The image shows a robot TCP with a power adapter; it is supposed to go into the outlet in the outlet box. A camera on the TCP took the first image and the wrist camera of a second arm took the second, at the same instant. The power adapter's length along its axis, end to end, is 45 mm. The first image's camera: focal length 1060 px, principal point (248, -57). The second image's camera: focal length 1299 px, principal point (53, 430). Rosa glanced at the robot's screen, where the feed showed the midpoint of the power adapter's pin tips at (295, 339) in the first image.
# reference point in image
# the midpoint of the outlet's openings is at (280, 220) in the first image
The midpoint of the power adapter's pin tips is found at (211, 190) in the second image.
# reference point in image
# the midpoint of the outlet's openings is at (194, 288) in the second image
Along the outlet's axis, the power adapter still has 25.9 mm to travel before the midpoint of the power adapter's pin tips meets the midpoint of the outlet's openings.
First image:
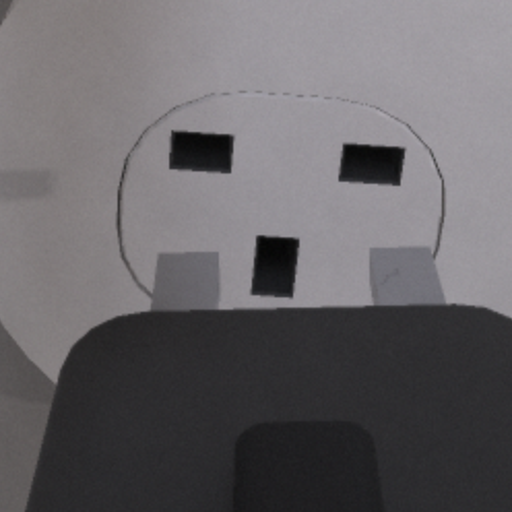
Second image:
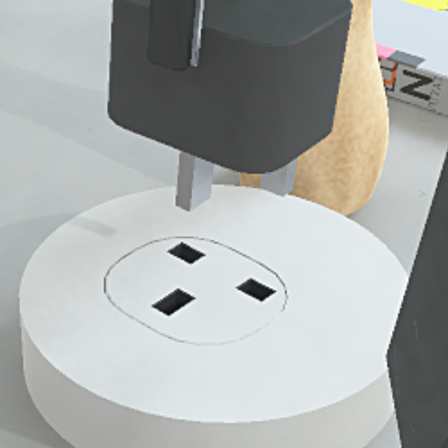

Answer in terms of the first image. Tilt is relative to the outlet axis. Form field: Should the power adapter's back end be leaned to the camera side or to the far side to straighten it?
The back end should be leaned 3.6° to the far side.
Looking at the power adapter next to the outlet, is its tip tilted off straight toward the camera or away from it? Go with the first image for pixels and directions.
Its tip is tilted off away from the camera.
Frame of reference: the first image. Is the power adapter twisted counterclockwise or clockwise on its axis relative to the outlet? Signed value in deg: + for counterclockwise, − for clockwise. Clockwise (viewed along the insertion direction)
6.2
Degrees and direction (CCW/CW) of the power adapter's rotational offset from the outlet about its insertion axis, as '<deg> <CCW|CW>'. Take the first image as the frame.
6.2 CCW
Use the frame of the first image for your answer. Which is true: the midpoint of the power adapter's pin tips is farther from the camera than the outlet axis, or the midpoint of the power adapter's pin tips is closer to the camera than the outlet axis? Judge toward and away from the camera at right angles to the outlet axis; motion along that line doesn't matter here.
Closer
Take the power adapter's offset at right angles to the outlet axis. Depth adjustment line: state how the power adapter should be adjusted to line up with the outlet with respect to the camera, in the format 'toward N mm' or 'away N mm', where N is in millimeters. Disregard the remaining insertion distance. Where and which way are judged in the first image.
away 3.2 mm
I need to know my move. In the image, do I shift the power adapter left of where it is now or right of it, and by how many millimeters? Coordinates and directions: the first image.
Left of it, 1.2 mm
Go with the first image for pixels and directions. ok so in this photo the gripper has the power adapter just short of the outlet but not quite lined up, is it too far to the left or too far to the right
too far to the right
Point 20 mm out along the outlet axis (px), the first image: (283, 325)
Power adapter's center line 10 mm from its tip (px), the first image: (299, 405)
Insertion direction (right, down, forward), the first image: [0.01, -0.36, 0.93]
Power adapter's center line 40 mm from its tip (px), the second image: (229, 19)
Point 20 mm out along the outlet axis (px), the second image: (198, 217)
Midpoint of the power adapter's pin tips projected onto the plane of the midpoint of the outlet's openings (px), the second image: (206, 283)
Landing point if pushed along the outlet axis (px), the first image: (288, 199)
